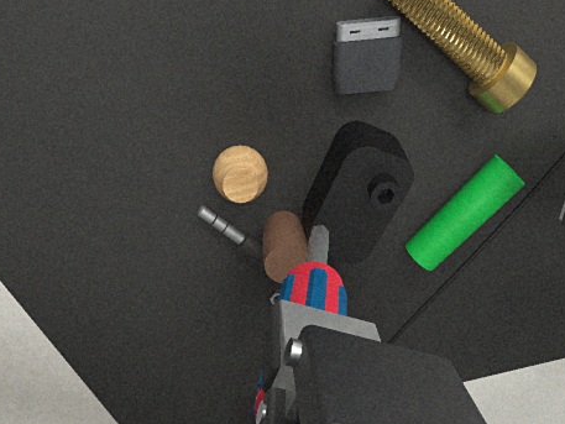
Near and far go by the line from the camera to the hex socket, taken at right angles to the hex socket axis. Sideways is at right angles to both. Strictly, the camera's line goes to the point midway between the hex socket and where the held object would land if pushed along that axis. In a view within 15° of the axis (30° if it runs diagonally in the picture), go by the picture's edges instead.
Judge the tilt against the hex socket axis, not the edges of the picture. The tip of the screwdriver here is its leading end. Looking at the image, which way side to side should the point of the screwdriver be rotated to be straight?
Left
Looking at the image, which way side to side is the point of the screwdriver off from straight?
Right
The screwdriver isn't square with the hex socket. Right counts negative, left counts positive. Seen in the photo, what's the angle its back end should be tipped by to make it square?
-4°
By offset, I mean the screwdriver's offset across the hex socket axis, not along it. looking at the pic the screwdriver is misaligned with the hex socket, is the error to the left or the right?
to the left
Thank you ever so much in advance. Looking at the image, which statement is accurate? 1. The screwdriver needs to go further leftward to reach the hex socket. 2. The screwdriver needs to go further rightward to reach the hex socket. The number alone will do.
2
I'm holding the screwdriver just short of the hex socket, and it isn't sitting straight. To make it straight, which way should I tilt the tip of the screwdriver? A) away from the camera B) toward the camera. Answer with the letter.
B
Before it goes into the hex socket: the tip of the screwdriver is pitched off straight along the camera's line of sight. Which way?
Away from the lens
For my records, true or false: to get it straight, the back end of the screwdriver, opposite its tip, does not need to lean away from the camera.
False
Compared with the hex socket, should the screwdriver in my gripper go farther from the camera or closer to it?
It should go farther from the camera.
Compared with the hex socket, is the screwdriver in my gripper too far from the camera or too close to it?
It's too close to the camera.
